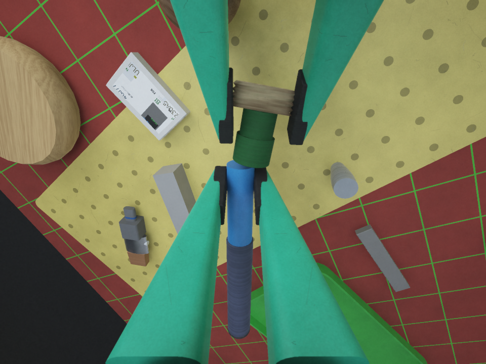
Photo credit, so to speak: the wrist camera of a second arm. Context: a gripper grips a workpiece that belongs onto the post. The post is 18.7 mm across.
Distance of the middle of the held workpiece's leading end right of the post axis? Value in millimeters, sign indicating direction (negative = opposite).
+7
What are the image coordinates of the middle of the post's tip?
(240, 164)
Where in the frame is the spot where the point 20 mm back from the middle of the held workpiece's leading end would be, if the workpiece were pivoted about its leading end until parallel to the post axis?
(251, 130)
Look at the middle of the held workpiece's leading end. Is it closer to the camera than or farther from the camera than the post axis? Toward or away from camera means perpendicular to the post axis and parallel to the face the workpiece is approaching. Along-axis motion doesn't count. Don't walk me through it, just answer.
closer
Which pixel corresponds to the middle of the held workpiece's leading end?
(250, 161)
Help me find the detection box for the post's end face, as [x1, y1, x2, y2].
[226, 159, 254, 169]
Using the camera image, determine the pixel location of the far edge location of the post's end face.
(241, 159)
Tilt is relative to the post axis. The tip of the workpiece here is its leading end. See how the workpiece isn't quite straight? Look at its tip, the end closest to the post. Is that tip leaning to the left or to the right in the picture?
Left
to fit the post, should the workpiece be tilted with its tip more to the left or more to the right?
right
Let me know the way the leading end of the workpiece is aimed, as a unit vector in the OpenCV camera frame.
[-0.17, 0.91, 0.39]
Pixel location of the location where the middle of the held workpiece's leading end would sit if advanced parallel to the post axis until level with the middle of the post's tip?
(250, 166)
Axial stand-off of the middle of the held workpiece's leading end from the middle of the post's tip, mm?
4 mm
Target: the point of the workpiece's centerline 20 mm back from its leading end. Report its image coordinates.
(256, 130)
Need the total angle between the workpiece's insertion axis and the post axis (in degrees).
9
